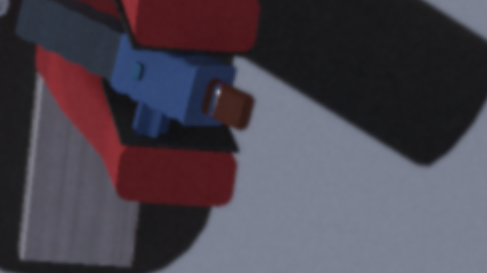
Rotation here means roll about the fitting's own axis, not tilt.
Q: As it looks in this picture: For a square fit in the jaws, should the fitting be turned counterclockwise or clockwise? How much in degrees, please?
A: Counterclockwise, 7.8 degrees

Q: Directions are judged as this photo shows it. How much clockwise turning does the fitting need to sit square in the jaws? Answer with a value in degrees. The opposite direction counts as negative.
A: -7.8
